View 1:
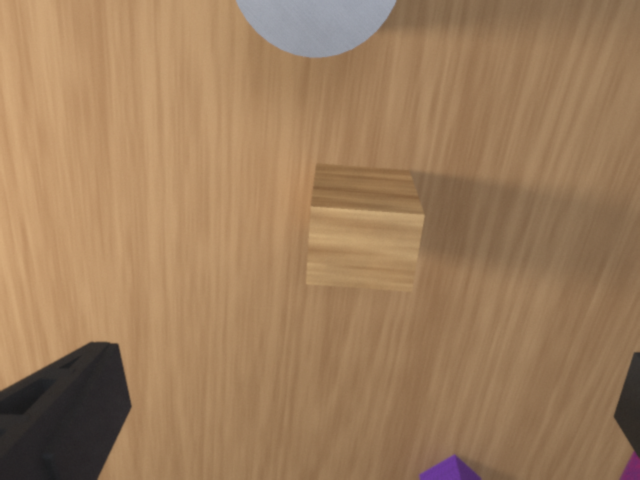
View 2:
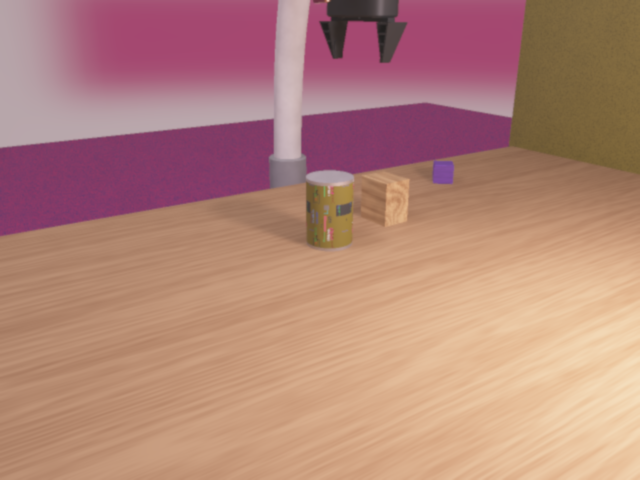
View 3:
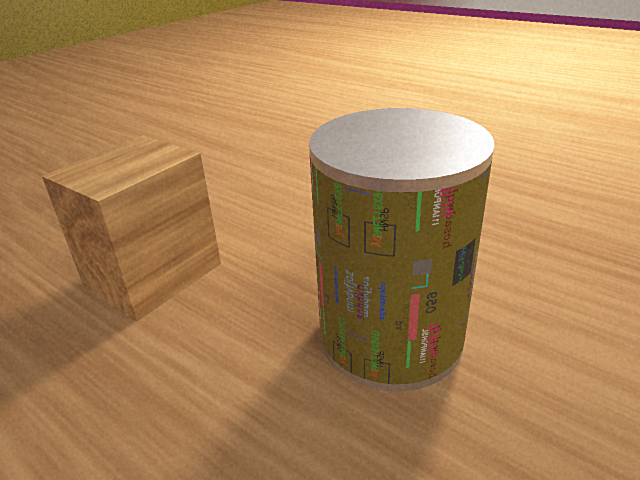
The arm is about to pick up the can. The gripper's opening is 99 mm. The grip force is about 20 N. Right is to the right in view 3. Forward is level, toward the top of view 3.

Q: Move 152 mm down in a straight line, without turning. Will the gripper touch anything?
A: No.
